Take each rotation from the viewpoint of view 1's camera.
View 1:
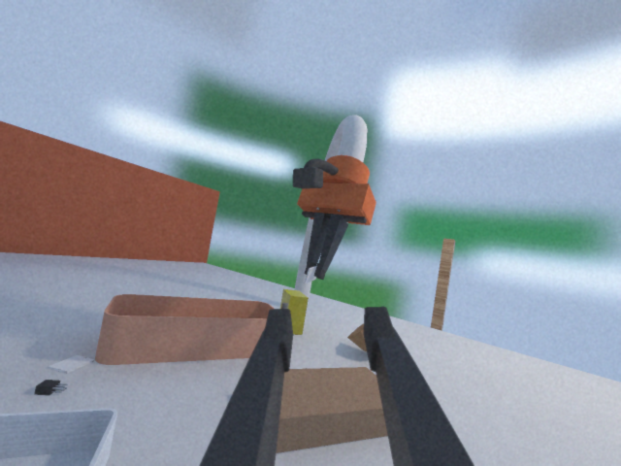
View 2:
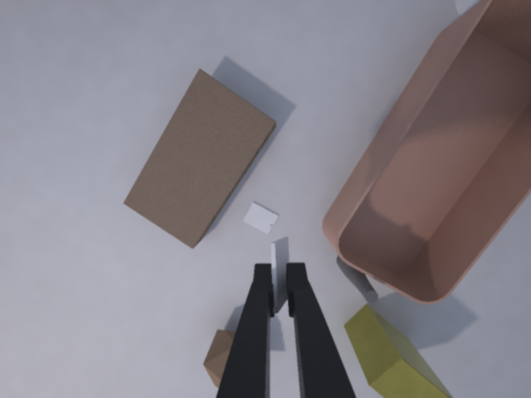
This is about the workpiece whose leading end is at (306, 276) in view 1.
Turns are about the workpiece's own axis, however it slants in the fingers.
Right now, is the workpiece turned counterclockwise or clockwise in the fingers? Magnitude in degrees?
clockwise, 17°

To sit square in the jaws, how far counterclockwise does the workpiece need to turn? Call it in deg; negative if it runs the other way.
+17
